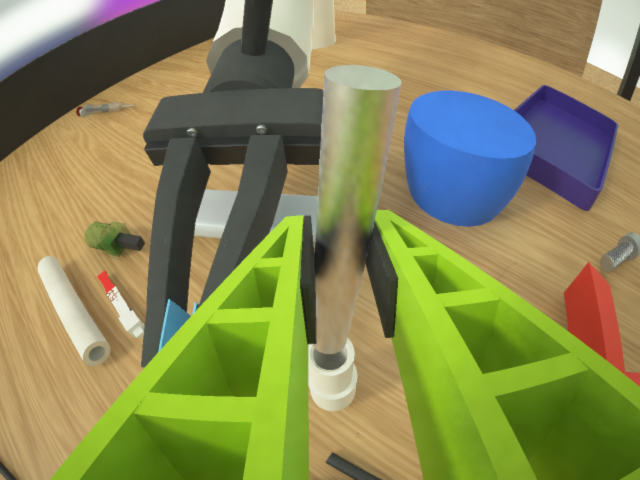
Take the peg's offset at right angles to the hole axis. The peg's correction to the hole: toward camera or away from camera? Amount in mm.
Toward camera, 1.5 mm.

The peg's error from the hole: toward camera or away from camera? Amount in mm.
Away from camera, 1.5 mm.

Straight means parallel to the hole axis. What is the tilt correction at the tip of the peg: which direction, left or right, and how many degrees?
Right, 6°

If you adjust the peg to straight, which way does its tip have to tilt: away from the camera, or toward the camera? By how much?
Away from the camera, 3 degrees
